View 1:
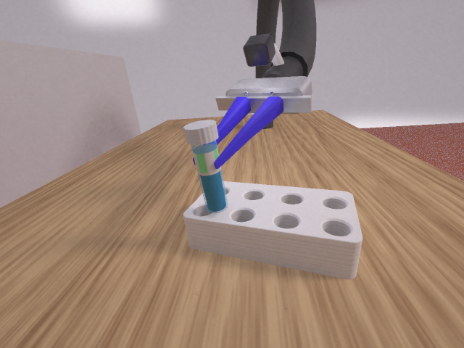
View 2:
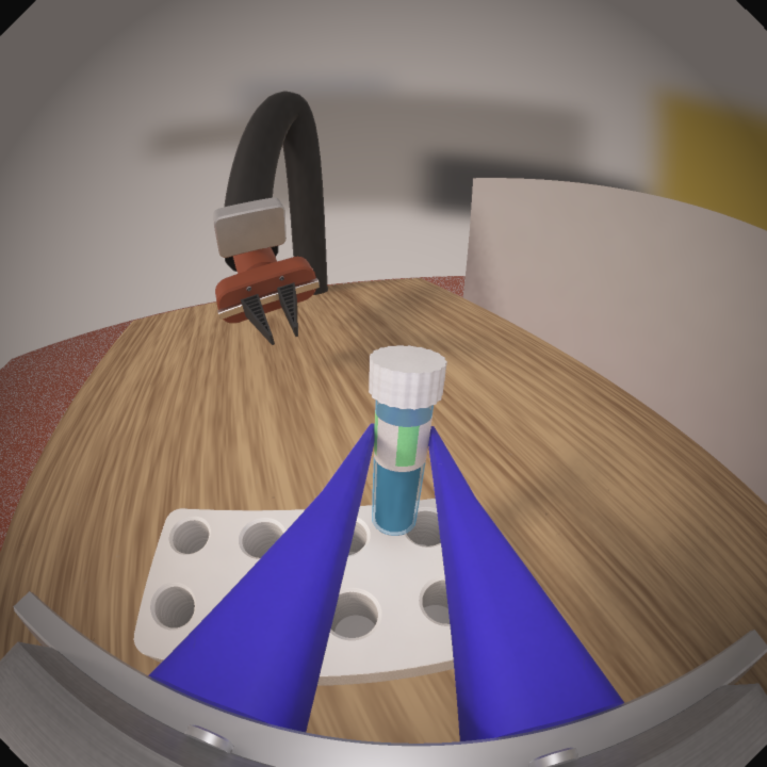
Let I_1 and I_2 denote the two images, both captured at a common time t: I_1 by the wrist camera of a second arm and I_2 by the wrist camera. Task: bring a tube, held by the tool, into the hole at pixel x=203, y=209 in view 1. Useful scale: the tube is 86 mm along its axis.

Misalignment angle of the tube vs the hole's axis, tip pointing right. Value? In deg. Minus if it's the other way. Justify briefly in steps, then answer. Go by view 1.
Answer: Tip at [217, 207]
50 mm back along its center line: [207, 162]
If it were straight, that would be at [211, 160]
The difference has a component of 4.5 px left
At about 1.09 px/mm, that's 4.5 / 1.09 = 4.1 mm
Its top leans asin(4.1 / 50) = 5° that way, so its tip points right
=> 5
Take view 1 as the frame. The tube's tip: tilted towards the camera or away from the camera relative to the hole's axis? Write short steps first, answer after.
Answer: If it were straight, the tube would be seen about 60° from end-on
It's seen about 56° from end-on
Its top leans 60 - 56 = 4° towards the camera, so its tip points away from the camera
=> Away
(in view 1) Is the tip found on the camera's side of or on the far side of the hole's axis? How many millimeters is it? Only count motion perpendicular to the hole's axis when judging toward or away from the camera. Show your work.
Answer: View 1: tip at [217, 207], hole at [203, 209]
View 2: tip at [393, 519], hole at [427, 526]
Let g be the gap along the axis, d the offset away from view 1's camera, and s the offset to the right in view 1
s ≈ 14.3 mm
In view 1 it looks 0.0 mm out along the axis: 0.86 g + 0.51 d - 0.02 s = 0.0
In view 2 it looks -0.2 mm out along the axis: 0.57 g - 0.51 d - 0.64 s = -0.2
Solving: g = 6.5 mm, d = -10.3 mm
=> Camera's side, 10.3 mm
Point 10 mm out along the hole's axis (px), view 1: [202, 201]
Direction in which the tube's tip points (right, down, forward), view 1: [0.15, 0.88, 0.45]
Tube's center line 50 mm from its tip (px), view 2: [401, 439]
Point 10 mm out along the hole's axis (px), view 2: [429, 515]
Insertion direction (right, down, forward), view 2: [-0.02, 0.85, 0.53]
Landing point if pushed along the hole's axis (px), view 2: [393, 526]
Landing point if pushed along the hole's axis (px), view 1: [217, 212]
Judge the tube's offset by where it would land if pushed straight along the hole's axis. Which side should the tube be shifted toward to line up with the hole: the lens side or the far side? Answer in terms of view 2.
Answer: the far side
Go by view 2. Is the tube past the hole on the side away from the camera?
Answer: No
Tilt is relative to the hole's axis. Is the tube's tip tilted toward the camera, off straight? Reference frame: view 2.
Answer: Yes.
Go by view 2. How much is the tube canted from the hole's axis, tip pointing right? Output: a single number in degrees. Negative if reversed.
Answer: 0
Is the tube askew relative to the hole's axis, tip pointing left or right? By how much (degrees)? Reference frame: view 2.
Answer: 0°
